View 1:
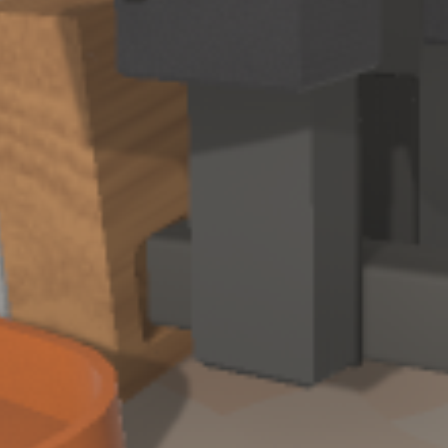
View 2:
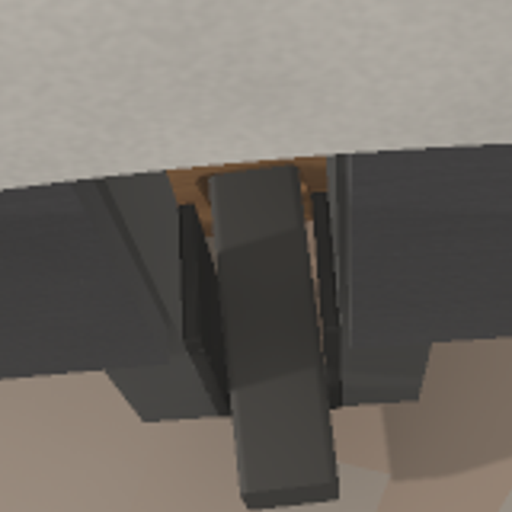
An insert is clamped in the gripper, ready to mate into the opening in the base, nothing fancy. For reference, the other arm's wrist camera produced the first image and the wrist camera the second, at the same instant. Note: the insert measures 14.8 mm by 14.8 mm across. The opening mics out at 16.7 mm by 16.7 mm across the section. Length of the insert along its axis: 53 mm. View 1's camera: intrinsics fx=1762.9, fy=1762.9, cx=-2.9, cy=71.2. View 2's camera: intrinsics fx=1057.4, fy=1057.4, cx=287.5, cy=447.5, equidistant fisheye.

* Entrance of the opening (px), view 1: (169, 278)
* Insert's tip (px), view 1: (172, 270)
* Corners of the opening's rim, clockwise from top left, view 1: (134, 249), (191, 212), (201, 306), (145, 346)
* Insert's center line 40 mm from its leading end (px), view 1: (405, 304)
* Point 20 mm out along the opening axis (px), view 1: (277, 297)
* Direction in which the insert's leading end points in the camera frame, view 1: [-0.80, -0.06, 0.59]
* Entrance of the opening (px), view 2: (255, 191)
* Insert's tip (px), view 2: (256, 190)
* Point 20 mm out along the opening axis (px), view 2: (262, 299)
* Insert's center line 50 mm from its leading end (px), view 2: (289, 479)
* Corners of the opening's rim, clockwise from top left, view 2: (194, 177), (294, 161), (312, 204), (220, 218)
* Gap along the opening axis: 0.5 mm
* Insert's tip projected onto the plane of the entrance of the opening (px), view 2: (256, 187)
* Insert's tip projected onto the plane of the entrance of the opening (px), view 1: (169, 269)

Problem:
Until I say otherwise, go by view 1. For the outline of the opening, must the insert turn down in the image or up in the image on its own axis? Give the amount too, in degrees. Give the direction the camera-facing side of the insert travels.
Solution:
Down, 8°

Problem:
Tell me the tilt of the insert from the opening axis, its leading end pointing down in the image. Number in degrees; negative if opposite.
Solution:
1

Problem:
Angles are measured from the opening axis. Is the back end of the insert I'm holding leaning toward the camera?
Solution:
No.

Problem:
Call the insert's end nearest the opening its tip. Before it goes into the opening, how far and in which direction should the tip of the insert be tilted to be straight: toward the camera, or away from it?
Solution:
2° away from the camera

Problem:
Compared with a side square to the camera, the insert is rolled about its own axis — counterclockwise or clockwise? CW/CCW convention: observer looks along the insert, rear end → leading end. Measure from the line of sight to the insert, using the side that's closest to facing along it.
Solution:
Counterclockwise

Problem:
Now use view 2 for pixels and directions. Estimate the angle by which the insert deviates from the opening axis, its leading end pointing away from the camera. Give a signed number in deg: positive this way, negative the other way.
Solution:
1
